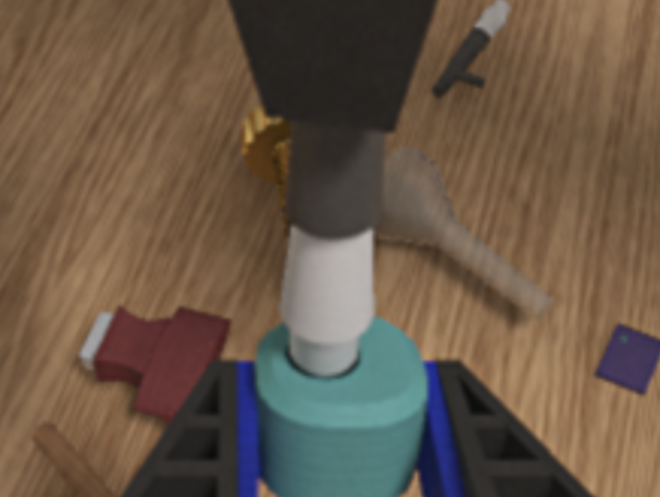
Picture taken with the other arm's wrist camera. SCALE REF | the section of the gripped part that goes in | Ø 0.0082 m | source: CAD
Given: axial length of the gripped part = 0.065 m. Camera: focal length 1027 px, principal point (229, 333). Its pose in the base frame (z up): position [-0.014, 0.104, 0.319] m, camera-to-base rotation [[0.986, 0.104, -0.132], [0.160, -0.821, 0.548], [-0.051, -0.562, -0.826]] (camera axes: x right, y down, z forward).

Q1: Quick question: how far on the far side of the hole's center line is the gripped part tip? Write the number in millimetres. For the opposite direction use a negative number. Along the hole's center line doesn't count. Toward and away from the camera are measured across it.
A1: 0
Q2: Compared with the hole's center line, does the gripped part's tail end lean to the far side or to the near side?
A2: near side
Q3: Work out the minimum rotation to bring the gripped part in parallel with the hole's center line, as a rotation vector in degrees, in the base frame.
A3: [-11, 0, 0]
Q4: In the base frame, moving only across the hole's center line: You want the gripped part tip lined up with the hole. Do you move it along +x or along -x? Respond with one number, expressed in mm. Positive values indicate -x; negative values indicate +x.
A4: 0
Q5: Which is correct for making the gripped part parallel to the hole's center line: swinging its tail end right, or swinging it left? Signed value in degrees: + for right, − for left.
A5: +0.2
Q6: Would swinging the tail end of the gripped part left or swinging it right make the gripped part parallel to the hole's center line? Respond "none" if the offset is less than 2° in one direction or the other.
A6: none
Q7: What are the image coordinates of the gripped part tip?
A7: (323, 350)
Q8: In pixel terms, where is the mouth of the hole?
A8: (322, 355)
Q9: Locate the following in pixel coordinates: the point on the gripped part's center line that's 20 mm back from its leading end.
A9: (331, 230)
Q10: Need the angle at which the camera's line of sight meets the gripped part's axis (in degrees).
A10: 40.5°
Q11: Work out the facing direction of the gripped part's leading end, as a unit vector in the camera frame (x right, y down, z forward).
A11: [0.03, 0.66, 0.75]
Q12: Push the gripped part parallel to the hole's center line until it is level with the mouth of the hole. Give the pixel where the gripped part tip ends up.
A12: (323, 356)
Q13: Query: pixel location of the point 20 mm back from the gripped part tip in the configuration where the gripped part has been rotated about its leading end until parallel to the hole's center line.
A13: (333, 209)
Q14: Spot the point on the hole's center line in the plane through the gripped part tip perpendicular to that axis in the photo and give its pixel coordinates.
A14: (323, 350)
